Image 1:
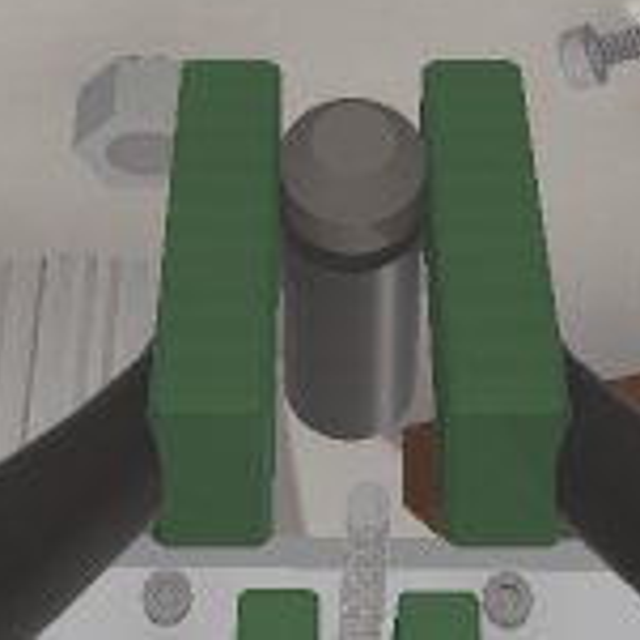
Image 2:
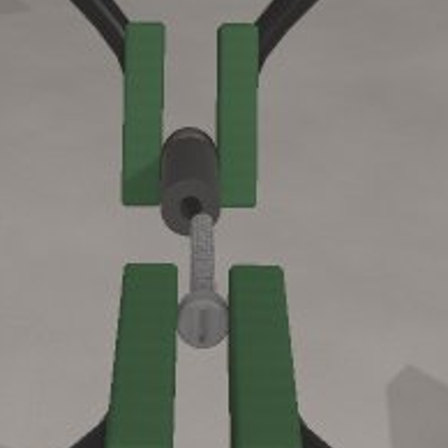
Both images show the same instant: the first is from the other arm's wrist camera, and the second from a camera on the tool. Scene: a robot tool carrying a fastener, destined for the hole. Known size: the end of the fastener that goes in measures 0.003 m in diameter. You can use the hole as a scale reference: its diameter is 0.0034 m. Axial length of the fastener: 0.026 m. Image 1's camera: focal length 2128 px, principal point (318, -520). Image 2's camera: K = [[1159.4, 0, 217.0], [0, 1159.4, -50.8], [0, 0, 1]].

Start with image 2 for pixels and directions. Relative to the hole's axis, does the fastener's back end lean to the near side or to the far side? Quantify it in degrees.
Far side, 1 degree
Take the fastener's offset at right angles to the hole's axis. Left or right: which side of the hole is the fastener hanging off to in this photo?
right
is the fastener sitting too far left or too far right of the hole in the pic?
too far right
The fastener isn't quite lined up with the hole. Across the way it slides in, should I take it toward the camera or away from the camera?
away
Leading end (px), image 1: (368, 502)
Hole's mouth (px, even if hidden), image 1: (349, 376)
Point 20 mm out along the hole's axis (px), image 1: (347, 539)
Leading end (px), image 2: (202, 223)
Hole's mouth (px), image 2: (190, 207)
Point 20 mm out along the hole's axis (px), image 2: (192, 272)
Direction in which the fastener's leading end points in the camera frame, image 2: [-0.02, -0.18, 0.98]
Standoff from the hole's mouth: 10.7 mm
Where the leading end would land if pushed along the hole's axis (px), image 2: (200, 192)
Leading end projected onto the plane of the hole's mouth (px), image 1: (371, 411)
